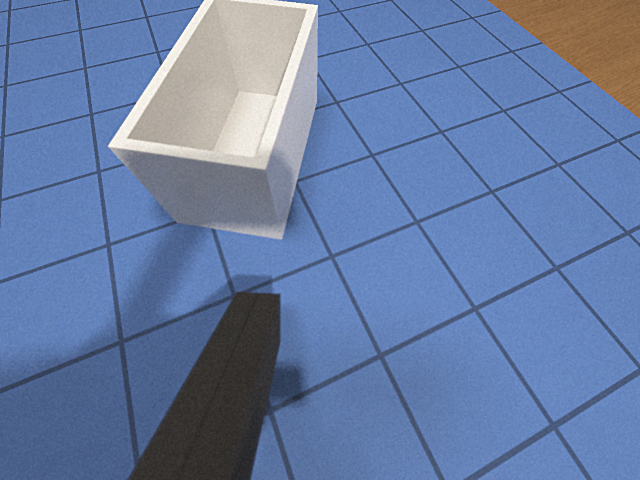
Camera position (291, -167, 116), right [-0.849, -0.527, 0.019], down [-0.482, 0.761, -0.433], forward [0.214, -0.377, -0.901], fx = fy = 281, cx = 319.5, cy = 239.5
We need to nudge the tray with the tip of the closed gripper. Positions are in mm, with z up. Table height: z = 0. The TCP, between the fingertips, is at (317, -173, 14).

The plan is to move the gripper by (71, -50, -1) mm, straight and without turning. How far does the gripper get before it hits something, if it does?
About 36 mm

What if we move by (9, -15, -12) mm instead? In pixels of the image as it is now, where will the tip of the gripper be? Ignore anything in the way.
(269, 279)
